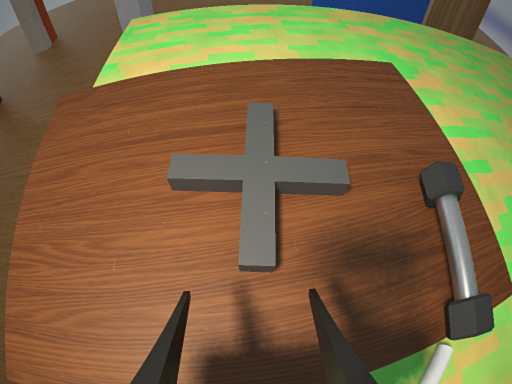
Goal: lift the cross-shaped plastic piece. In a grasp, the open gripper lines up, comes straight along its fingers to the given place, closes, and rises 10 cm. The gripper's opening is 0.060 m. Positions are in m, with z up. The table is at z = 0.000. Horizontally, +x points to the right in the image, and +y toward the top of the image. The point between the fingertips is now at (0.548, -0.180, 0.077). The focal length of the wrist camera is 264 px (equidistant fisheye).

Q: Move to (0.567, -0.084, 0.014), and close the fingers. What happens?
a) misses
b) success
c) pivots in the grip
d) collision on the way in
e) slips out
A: b
